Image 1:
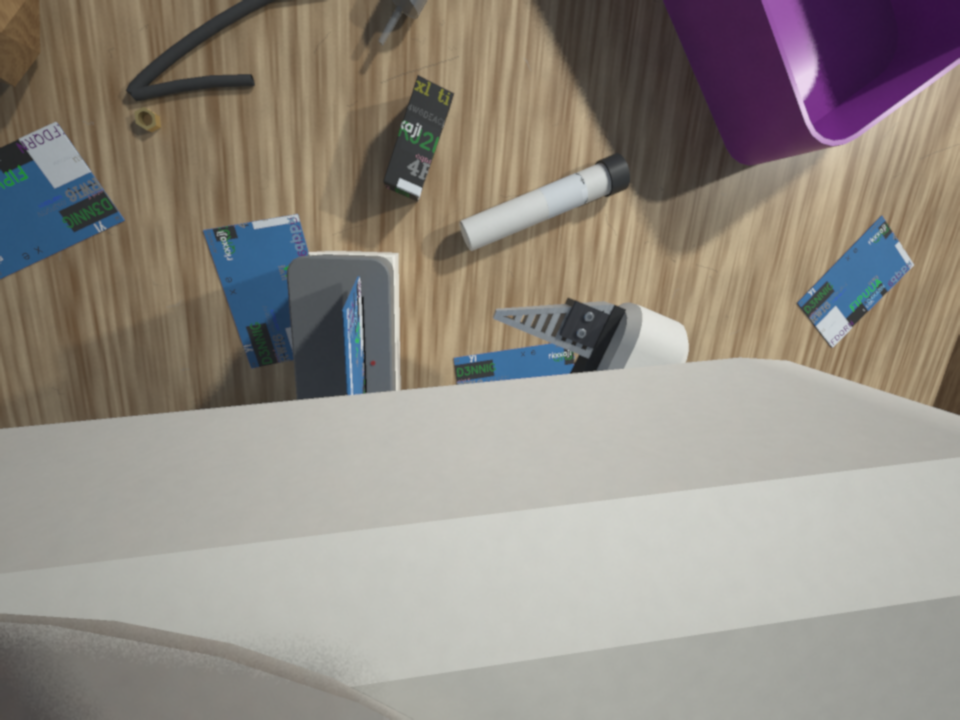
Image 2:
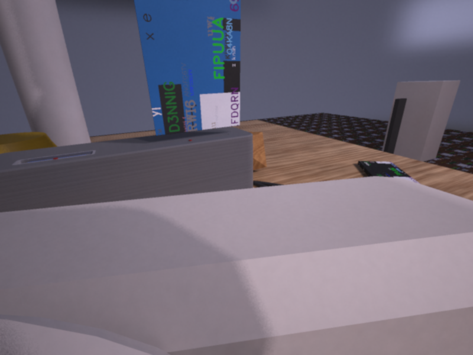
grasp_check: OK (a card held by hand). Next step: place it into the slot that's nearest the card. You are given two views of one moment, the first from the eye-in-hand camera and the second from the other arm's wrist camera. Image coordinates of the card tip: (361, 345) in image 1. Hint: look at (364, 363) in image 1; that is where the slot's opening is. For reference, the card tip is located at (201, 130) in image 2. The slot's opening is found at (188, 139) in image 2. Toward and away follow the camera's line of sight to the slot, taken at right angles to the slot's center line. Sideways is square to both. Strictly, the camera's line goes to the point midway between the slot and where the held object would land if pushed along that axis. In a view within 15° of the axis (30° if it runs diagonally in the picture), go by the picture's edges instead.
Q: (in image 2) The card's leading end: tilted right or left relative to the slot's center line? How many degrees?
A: left, 1°

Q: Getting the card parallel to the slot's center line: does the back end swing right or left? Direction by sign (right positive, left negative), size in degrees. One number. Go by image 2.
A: -1

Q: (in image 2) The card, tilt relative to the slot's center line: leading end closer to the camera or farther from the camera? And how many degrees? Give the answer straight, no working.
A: farther, 5°

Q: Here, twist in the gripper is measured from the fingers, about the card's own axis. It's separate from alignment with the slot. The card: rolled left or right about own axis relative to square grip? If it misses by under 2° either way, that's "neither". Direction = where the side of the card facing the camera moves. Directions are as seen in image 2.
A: left

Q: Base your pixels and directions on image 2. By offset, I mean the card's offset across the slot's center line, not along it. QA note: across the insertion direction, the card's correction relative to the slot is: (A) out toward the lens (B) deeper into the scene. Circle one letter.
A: A
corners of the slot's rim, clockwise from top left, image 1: (360, 298), (363, 298), (368, 422), (364, 422)
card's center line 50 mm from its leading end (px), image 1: (357, 385)
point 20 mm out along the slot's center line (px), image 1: (358, 377)
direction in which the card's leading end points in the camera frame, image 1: [-0.24, -0.26, 0.94]
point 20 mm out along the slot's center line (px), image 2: (184, 105)
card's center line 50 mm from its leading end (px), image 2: (194, 35)
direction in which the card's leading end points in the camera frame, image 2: [0.00, 0.89, 0.45]
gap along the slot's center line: 5 mm
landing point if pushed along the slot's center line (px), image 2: (201, 137)
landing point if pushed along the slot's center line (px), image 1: (363, 343)

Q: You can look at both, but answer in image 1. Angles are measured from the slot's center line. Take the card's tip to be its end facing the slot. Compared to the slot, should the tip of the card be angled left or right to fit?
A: Right.

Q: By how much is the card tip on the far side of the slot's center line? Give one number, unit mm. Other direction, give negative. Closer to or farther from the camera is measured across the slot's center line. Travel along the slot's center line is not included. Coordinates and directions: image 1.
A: -8
